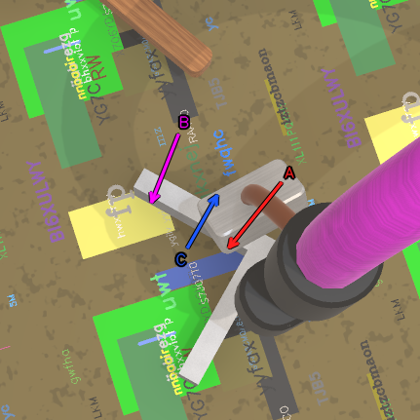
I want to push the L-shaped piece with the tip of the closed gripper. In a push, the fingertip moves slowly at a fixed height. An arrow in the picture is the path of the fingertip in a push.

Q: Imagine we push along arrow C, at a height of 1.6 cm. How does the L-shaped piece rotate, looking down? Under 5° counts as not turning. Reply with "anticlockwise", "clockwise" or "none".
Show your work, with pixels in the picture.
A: The push goes from (187, 247) to (216, 196).
In the picture, it goes mostly up.
The center of mass is at (212, 266).
The push's line passes left of the center of mass.
Pushing up, left of the center of mass, turns it clockwise.
Answer: clockwise
